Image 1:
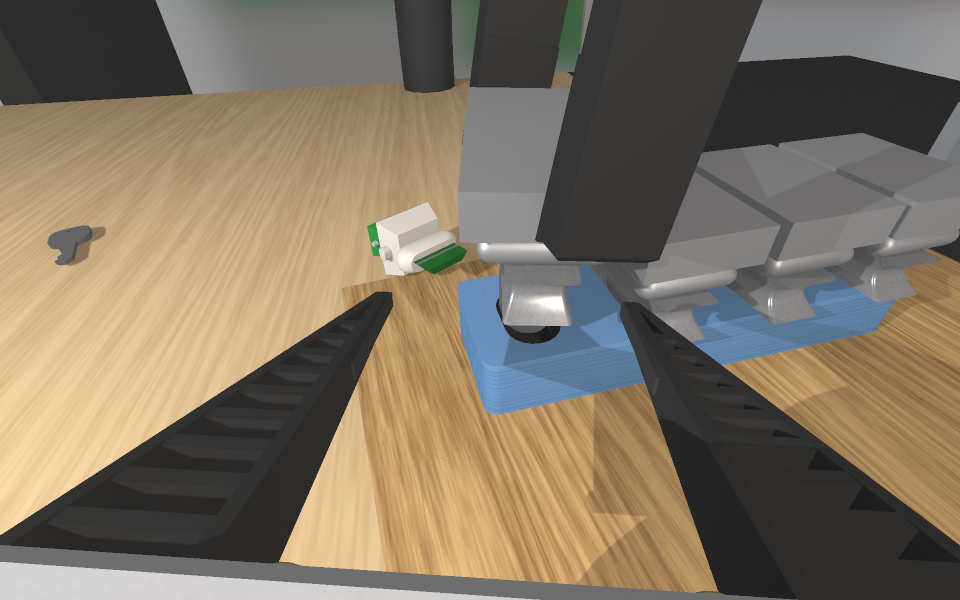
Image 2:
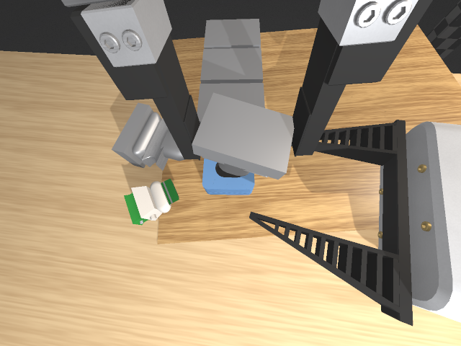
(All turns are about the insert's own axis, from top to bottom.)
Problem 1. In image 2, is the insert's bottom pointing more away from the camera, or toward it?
Away
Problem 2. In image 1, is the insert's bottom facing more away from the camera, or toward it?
Away
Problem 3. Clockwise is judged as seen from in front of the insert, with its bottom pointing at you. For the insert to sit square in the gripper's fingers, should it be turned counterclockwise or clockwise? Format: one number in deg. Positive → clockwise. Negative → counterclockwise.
16
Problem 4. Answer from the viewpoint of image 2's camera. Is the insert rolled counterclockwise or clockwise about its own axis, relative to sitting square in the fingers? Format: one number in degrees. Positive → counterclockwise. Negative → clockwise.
-16
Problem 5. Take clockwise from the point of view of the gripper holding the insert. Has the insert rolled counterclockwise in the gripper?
No
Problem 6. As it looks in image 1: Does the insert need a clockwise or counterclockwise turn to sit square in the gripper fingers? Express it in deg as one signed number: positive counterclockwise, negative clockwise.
16
